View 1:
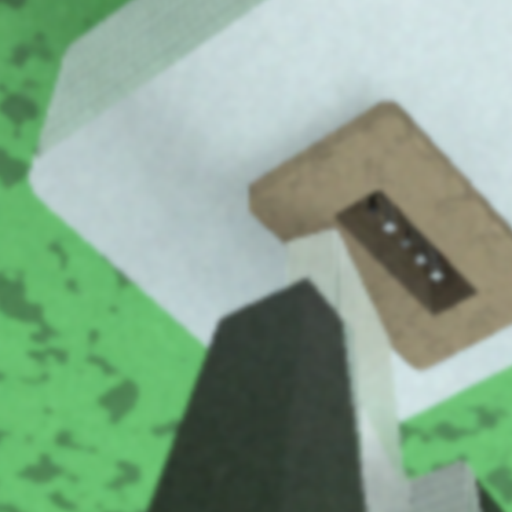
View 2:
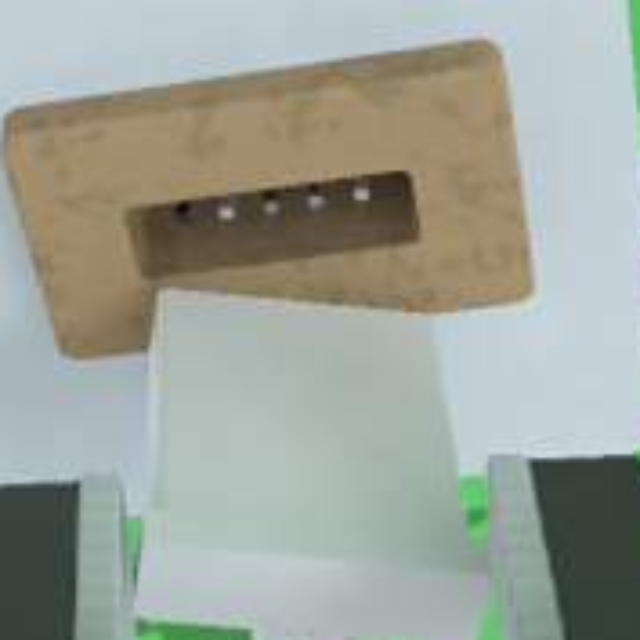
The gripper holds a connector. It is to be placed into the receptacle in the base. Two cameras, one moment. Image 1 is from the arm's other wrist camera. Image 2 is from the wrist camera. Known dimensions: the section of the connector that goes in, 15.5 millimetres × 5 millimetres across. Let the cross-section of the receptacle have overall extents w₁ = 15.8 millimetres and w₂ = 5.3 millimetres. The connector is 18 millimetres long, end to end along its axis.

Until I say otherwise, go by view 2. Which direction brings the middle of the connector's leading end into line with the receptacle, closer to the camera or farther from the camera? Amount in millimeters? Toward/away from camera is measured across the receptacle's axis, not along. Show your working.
View 2: leading end at (290, 330), receptacle at (272, 225)
View 1: leading end at (339, 292), receptacle at (407, 255)
Let g be the gap along the axis, d the offset away from view 2's camera, and s the offset to the right in view 2
s ≈ 0.6 mm
In view 2 it looks 5.8 mm out along the axis: 0.67 g + 0.75 d = 5.8
In view 1 it looks -6.7 mm across the axis (right is positive): -0.91 d + 0.41 s = -6.7
Solving: g = 0.1 mm, d = 7.6 mm
Answer: Closer, 7.6 mm

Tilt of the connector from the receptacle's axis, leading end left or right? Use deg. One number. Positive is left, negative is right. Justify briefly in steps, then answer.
Leading end at (290, 330)
10 mm back along its center line: (301, 471)
If it were straight, that would be at (301, 471)
The difference has a component of 0.0 px left
At about 19.33 px/mm, that's 0.0 / 19.33 = 0.0 mm
Its rear end leans asin(0.0 / 10) = 0° that way
Answer: 0

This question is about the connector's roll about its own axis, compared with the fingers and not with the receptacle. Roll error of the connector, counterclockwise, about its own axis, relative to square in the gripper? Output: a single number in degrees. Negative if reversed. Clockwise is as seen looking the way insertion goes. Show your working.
Across its leading end, its midline runs from (154, 317) to (427, 343)
Square in the fingers, that would run from (153, 337) to (429, 323)
So it's rolled about 12° clockwise
Answer: -12

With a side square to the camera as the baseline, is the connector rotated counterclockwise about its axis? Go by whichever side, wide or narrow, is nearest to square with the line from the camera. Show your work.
Across its leading end, its midline runs from (154, 317) to (427, 343)
Square to the camera, that would run from (153, 337) to (429, 323)
So it's rolled about 12° clockwise
Answer: No

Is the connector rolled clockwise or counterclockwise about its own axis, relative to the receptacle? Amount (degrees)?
Clockwise, 17°

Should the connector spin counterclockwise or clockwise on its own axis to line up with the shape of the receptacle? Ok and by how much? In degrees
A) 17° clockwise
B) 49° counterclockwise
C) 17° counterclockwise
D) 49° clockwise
C

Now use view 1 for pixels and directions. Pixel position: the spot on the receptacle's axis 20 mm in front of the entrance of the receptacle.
(431, 436)

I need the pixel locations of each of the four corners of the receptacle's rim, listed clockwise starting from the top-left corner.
(331, 216), (379, 187), (479, 292), (433, 317)

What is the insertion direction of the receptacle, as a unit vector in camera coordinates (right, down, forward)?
[0.04, -0.49, 0.87]

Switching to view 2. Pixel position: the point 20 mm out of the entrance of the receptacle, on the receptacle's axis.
(293, 526)

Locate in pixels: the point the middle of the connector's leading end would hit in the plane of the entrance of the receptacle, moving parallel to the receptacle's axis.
(290, 328)

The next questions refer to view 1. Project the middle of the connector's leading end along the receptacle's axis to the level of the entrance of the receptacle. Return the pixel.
(339, 291)

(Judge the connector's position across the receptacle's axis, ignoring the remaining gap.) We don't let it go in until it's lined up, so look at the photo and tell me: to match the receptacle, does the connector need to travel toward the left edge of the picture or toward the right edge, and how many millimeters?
Toward the right edge, 6.6 mm

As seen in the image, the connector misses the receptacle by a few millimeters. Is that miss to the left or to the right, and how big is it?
To the left, 6.6 mm
